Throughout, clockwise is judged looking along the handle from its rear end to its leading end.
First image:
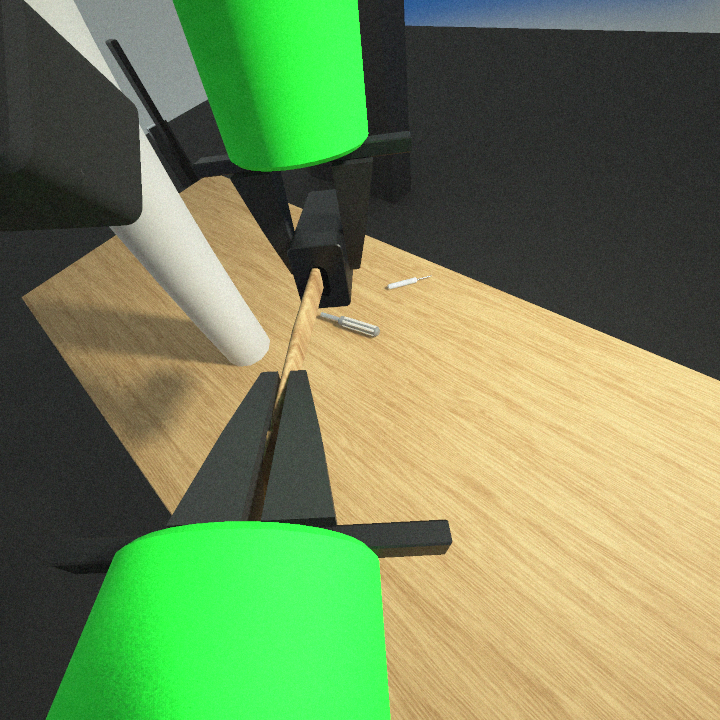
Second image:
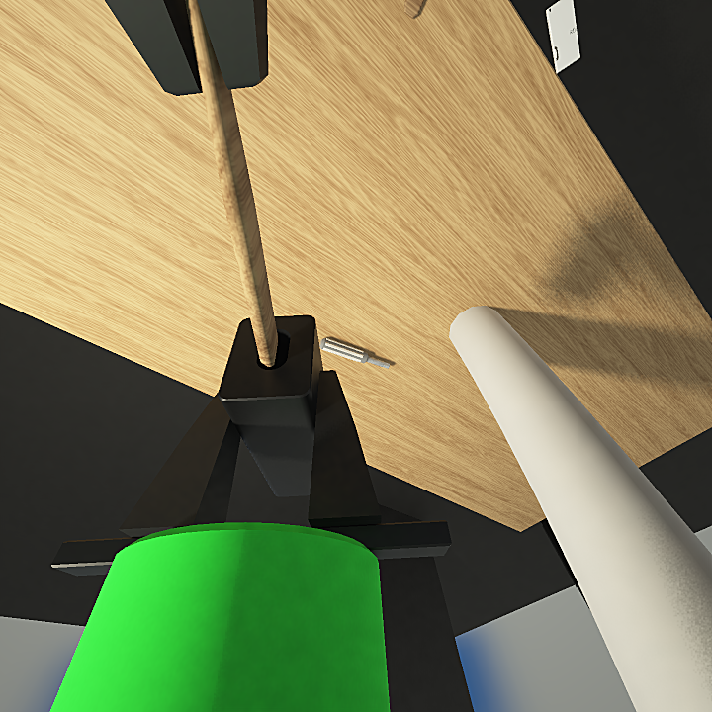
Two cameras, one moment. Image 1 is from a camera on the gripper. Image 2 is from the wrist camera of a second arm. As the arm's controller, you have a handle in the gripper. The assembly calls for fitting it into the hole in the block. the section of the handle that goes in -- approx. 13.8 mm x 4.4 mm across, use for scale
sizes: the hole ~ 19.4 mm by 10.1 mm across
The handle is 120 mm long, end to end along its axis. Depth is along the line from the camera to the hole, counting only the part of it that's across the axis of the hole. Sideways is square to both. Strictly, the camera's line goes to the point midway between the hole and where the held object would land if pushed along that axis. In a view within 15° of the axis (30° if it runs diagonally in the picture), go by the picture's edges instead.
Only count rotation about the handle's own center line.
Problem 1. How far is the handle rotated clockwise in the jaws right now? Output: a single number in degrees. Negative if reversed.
-6.6
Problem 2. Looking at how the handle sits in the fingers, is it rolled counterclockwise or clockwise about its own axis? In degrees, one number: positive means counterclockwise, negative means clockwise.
6.6
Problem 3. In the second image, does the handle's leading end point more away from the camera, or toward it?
away
